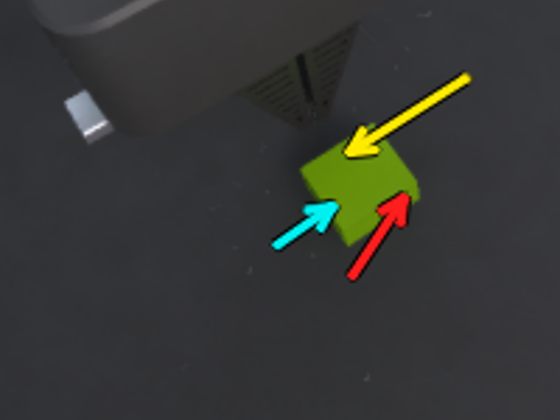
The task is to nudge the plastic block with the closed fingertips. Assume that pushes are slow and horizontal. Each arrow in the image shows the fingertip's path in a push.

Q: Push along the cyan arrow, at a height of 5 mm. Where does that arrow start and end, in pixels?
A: From (277, 245) to (332, 206)

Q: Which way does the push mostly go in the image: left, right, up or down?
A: right

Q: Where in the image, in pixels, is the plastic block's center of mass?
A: (360, 184)

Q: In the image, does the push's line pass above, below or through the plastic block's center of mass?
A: Through it

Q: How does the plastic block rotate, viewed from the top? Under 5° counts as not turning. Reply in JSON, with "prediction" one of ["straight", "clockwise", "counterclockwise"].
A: {"prediction": "straight"}
